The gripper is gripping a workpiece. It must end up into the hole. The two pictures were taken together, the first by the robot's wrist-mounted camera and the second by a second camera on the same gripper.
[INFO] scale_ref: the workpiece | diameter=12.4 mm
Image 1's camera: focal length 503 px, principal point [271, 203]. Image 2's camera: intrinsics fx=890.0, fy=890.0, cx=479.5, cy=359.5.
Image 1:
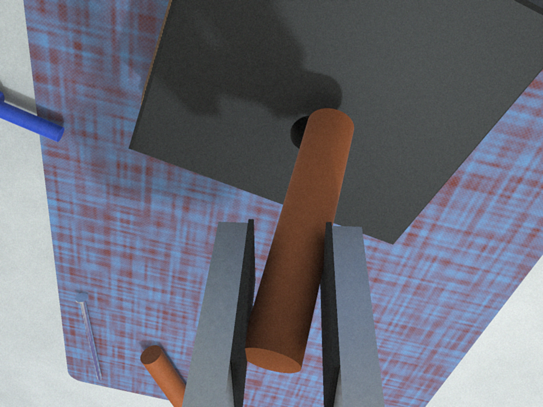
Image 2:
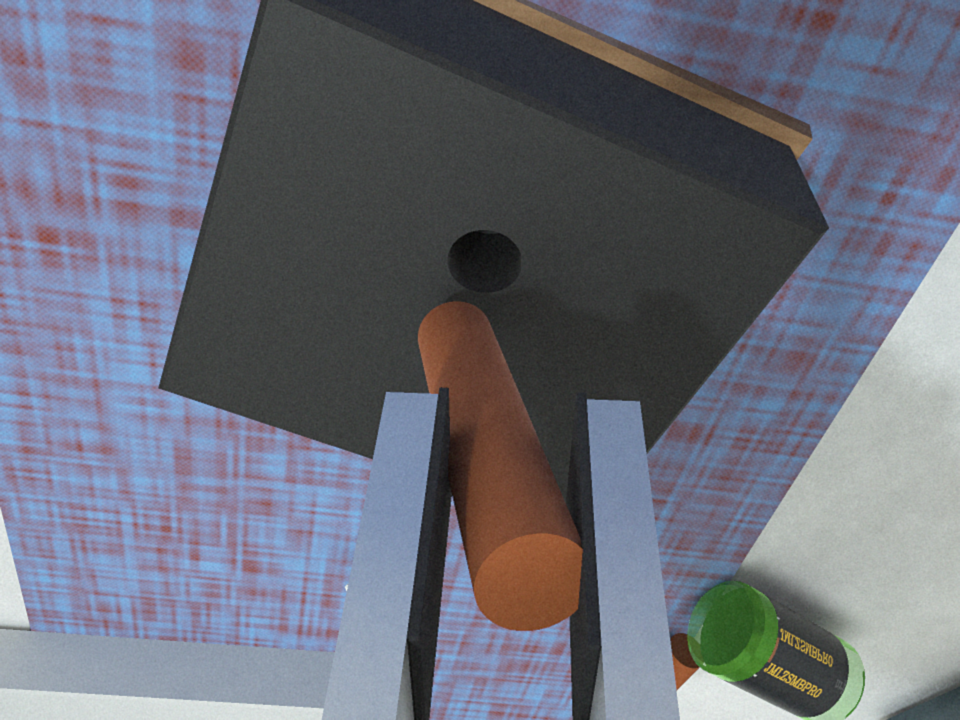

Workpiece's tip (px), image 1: [330, 125]
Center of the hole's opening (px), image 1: [311, 134]
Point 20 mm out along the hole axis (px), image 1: [312, 175]
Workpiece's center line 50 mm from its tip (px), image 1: [286, 295]
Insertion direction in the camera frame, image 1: [0.05, -0.65, 0.76]
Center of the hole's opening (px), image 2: [484, 262]
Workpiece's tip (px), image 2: [454, 336]
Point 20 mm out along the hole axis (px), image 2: [478, 335]
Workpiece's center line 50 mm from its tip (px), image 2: [508, 505]
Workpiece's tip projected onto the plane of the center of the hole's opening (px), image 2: [458, 303]
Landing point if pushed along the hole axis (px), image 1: [329, 108]

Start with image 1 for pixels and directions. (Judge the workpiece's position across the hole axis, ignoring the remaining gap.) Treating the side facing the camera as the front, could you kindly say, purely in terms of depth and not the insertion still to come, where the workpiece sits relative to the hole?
In front of it

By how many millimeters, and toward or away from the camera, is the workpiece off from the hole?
8 mm toward the camera.

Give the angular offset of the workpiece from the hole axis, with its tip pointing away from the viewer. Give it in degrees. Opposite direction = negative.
-14

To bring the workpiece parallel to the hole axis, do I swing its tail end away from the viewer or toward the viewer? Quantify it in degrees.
Toward, 14°

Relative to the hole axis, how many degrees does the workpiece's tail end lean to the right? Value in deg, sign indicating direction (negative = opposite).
-13

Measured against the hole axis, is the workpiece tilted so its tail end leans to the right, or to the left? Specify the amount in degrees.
Left, 13°
